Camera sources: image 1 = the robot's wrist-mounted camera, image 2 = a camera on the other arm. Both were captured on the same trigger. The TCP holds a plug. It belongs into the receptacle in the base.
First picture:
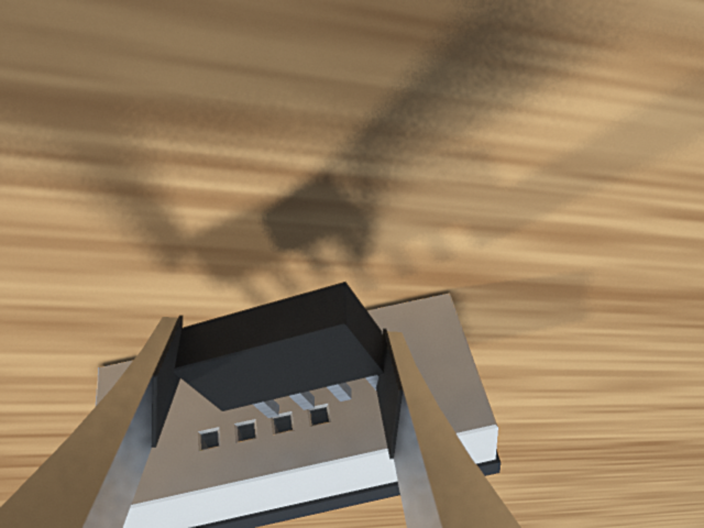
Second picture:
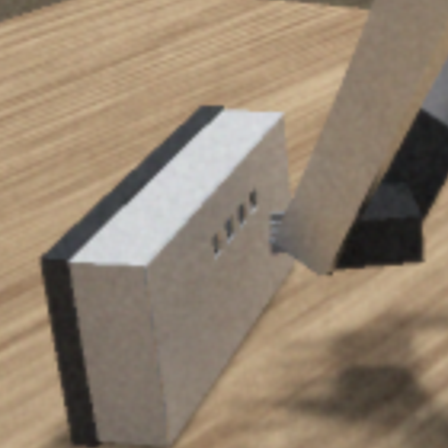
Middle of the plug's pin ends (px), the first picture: (327,399)
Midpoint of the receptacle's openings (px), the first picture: (264,427)
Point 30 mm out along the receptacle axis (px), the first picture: (231,346)
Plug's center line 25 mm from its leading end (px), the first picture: (266,336)
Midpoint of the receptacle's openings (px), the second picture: (236,222)
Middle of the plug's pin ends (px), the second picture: (270,232)
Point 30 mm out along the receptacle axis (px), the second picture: (377,226)
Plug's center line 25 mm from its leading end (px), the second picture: (398,222)
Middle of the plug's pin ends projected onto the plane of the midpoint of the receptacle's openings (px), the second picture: (210,230)
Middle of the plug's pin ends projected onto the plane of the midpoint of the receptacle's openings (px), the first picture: (335,429)
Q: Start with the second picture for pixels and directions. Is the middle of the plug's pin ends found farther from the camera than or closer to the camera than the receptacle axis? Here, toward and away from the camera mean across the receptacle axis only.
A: Closer
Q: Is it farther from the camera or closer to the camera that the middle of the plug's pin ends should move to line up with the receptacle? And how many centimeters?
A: Farther, 1.5 cm
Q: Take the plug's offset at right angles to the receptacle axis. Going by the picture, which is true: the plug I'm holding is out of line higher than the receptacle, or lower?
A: lower
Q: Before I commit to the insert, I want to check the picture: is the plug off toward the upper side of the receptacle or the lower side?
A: It's off toward the lower side in the picture.
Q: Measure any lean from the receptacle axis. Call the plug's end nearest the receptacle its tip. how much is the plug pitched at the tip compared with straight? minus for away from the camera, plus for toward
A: +16.3°
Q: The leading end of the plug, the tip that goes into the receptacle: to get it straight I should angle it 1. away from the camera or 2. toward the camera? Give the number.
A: 1
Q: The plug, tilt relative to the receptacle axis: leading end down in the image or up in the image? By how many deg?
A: Down, 6.5°
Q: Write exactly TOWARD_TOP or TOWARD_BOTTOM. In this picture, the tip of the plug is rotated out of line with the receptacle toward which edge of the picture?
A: TOWARD_BOTTOM
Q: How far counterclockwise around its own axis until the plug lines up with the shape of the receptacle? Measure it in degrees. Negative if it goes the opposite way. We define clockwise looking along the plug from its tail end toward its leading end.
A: 9.8
